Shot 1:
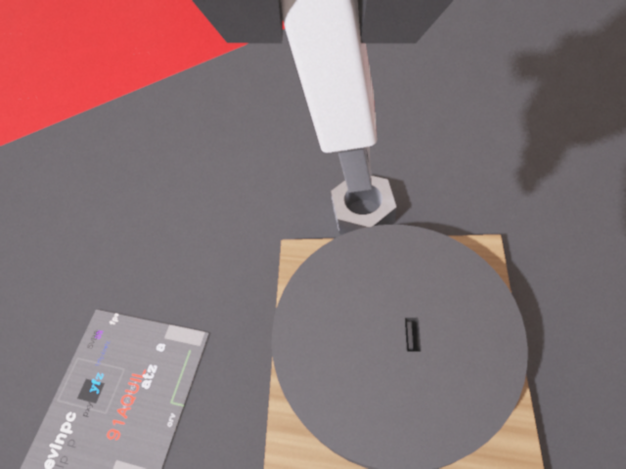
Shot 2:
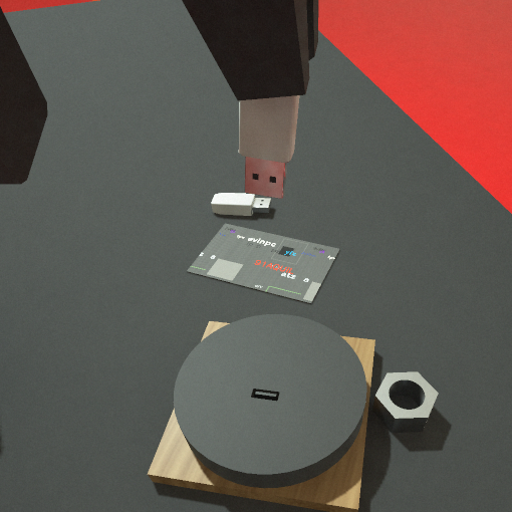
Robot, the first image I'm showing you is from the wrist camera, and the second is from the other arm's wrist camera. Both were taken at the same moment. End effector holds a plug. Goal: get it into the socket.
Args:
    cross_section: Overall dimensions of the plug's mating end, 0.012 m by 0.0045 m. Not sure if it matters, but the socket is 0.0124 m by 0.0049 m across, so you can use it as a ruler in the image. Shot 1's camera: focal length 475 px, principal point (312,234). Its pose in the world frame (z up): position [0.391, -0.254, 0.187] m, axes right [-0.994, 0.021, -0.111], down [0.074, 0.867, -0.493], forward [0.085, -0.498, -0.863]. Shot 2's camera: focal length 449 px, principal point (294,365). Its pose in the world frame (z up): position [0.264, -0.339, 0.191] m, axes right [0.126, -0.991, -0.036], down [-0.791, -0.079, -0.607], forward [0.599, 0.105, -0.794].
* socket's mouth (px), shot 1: (412,334)
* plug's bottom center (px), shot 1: (359,168)
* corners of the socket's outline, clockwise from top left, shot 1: (404,317), (418,317), (421,351), (406,351)
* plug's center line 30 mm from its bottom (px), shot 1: (327,26)
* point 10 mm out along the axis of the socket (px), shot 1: (414,324)
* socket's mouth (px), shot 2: (265,394)
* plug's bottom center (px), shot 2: (264,193)
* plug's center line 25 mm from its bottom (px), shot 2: (269,104)
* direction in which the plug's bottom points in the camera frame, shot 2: [-0.10, 0.68, 0.72]
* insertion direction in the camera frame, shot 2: [0.04, 0.61, 0.79]
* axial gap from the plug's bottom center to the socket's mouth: 90.4 mm
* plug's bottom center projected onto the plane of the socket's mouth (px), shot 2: (281,367)
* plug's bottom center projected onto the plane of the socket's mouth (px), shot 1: (366,322)

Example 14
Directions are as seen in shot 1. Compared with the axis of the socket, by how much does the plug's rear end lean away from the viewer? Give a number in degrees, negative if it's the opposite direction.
6

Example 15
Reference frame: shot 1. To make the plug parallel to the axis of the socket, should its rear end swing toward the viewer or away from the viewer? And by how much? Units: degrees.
toward, 6 deg

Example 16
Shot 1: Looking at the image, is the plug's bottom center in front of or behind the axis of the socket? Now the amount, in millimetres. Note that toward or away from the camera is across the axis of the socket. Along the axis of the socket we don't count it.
behind, 2.2 mm

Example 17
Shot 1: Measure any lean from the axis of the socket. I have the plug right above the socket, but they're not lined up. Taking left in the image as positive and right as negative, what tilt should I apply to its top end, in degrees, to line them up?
-8°
